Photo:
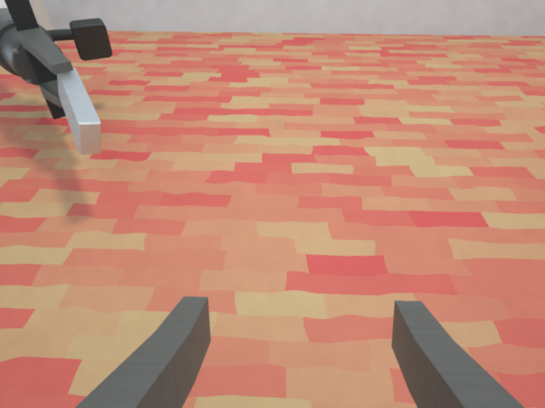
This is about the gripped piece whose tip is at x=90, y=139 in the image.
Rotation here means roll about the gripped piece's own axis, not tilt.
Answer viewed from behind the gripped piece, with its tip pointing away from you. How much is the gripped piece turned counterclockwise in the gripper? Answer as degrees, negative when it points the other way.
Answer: 14
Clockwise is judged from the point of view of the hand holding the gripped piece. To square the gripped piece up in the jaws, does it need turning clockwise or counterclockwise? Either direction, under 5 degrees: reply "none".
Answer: clockwise
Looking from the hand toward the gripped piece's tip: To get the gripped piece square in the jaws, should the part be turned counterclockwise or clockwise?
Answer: clockwise
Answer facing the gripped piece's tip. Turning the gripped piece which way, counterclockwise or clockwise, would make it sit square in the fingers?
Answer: counterclockwise
